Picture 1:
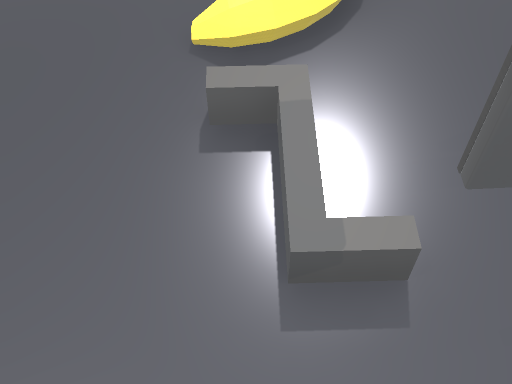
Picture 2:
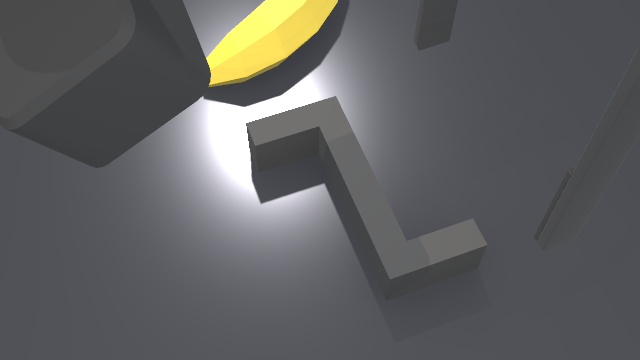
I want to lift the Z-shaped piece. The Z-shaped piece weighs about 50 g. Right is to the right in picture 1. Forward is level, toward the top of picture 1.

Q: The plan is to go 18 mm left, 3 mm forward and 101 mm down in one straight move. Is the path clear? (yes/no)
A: no
